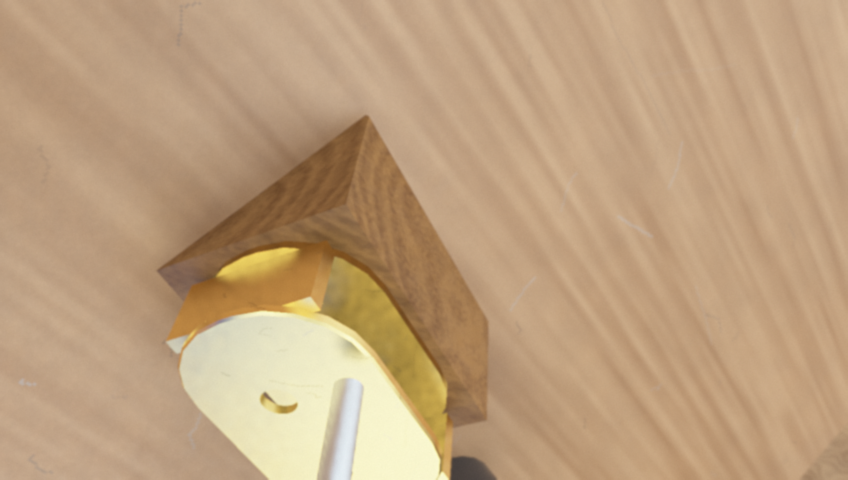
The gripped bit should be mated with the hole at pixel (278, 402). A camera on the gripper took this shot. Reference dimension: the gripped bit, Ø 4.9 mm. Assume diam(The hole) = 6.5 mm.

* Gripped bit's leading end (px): (349, 385)
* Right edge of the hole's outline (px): (297, 406)
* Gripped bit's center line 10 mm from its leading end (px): (340, 441)
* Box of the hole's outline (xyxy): [259, 389, 297, 414]
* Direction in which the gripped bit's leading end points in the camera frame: [0.06, -0.68, 0.73]
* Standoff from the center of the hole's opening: 3.8 mm
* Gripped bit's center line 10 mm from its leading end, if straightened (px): (338, 439)
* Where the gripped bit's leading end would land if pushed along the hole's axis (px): (352, 366)

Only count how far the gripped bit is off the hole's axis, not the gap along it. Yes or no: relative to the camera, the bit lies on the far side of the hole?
No

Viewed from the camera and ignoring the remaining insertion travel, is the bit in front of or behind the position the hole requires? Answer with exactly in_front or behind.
in_front

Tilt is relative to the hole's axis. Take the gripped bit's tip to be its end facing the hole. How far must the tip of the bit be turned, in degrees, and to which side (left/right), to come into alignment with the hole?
2 degrees, right

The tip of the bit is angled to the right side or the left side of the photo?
It is angled to the left side.

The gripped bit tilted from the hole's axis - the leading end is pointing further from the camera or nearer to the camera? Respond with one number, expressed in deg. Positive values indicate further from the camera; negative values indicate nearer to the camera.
-3
